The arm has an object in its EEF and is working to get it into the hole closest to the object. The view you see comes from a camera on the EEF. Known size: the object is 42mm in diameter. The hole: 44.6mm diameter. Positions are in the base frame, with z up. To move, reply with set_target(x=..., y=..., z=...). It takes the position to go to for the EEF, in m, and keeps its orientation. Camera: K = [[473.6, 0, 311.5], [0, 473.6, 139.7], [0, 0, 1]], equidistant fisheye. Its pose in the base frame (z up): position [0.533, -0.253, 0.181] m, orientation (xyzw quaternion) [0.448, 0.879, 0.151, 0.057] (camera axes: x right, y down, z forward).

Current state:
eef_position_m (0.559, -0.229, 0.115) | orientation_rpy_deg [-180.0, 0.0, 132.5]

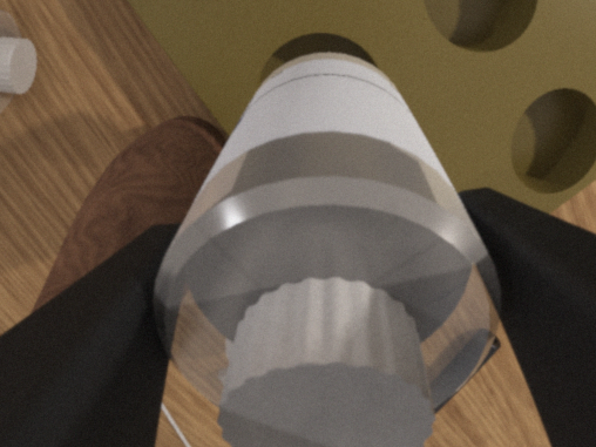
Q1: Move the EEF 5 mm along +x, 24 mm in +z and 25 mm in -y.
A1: set_target(x=0.564, y=-0.254, z=0.139)
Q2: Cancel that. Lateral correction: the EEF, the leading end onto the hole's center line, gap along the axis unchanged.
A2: set_target(x=0.559, y=-0.228, z=0.115)
